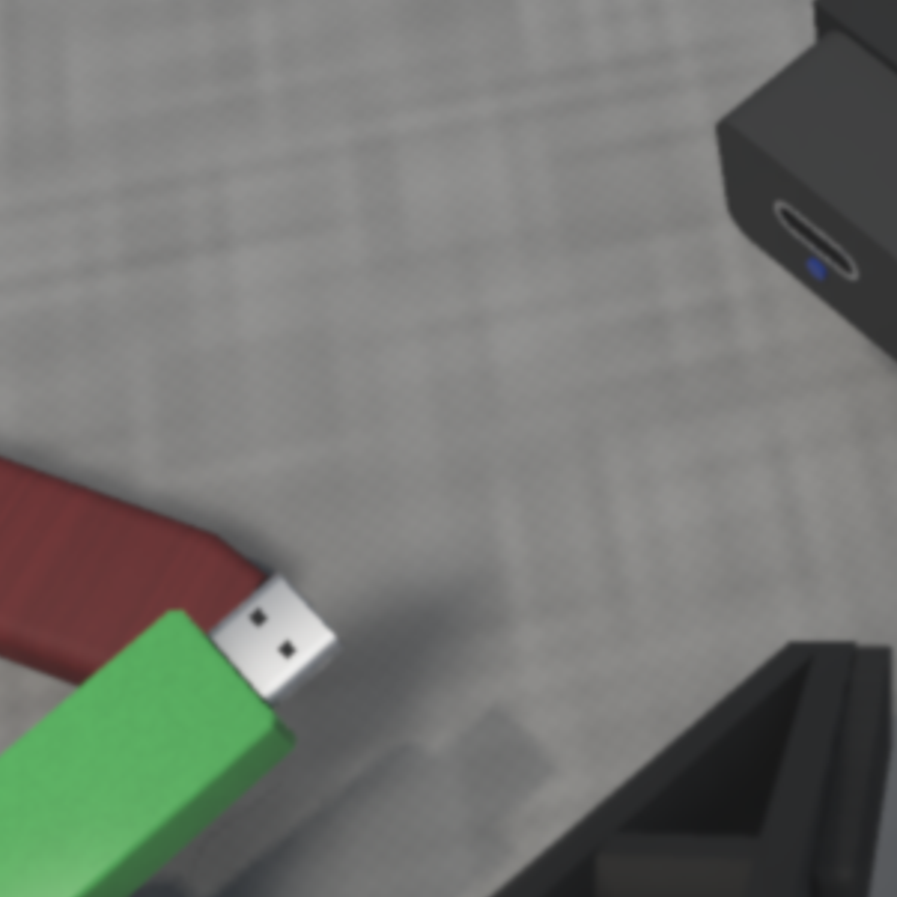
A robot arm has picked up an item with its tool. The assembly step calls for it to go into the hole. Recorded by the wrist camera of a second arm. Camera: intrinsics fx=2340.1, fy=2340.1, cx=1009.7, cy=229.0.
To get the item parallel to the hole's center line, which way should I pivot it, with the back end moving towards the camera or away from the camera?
towards

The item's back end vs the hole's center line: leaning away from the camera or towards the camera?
away

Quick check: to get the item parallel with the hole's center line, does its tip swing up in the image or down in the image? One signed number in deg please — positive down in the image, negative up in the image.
1

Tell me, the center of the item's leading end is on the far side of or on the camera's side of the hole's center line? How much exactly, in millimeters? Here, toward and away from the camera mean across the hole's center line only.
6 mm to the far side

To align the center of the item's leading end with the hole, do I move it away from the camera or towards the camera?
towards

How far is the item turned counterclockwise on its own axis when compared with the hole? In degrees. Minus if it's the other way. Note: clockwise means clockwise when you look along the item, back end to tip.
1

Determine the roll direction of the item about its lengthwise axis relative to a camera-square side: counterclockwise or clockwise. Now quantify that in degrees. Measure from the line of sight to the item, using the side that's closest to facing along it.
28 deg counterclockwise

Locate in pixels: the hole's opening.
(816, 240)

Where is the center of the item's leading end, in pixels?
(313, 608)

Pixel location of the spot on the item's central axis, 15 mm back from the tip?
(151, 749)

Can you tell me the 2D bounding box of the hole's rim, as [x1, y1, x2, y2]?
[779, 206, 853, 274]

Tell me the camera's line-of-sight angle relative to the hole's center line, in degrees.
69

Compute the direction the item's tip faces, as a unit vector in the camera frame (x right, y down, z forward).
[0.70, -0.64, 0.32]

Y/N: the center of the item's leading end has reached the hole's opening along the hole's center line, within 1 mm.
no

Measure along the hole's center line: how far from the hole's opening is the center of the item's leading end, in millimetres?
48 mm

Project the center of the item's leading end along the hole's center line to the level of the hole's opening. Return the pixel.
(769, 223)
